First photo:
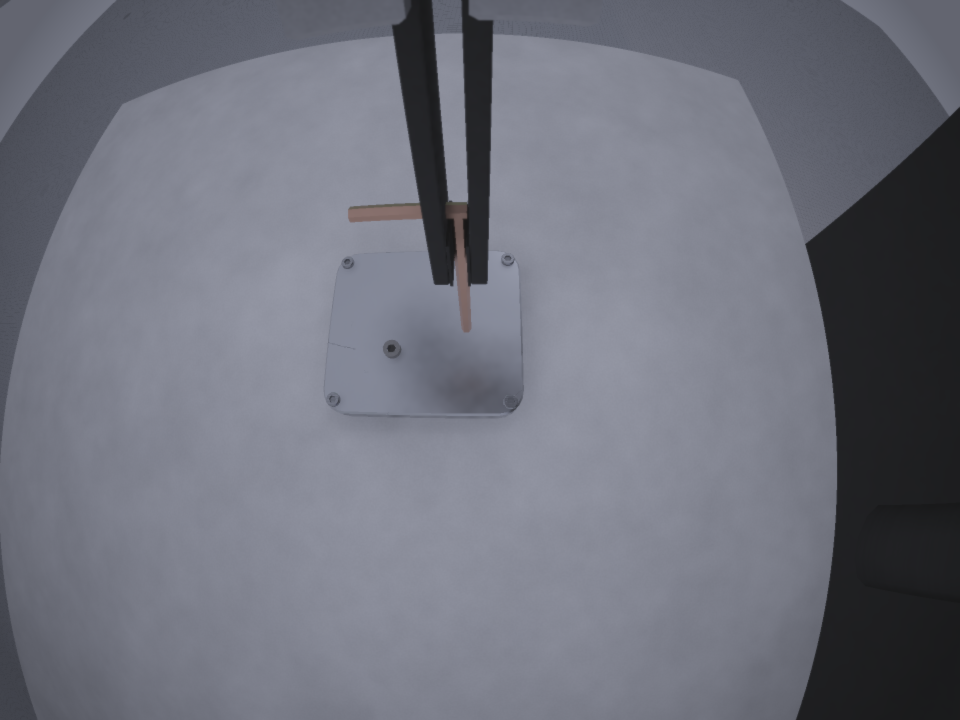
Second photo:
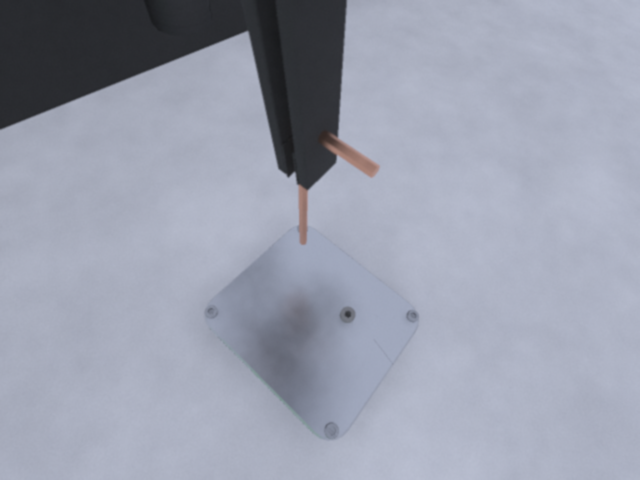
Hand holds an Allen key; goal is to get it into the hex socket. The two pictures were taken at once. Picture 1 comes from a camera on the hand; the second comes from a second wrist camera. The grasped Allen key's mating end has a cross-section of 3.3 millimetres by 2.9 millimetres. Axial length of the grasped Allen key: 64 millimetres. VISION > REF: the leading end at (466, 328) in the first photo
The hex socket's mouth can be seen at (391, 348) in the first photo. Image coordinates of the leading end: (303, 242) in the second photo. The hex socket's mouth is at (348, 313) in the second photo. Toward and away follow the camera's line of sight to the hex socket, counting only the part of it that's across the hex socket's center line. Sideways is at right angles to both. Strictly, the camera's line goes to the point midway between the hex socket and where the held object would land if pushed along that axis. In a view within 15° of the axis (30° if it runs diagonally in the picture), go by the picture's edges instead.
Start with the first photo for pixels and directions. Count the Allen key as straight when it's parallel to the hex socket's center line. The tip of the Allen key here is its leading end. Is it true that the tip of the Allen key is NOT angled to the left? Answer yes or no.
no

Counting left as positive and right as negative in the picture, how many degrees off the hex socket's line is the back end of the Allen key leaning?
-1.7°

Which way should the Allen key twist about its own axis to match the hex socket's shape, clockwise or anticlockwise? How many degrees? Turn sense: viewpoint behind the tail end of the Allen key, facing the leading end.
Hard to tell from this view: probably between 19.0 degrees clockwise and 12.0 degrees anticlockwise. I'd look again from closer, or from another side.

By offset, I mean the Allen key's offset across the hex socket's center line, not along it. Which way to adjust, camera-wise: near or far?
Far.

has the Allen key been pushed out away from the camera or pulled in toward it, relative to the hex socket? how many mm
pulled in toward the camera, 15 mm

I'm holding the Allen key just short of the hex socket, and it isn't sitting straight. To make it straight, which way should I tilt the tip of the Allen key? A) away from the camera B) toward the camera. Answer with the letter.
A

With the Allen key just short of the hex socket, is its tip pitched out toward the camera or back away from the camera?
Out toward the camera
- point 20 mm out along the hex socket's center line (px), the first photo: (379, 332)
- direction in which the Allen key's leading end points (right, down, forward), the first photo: [0.00, 0.30, 0.95]
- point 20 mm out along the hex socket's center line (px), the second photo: (356, 300)
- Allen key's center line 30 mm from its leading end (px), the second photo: (303, 201)
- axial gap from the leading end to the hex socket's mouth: 29 mm
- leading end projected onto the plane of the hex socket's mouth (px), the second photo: (300, 269)
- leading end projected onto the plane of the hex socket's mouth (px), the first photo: (469, 351)
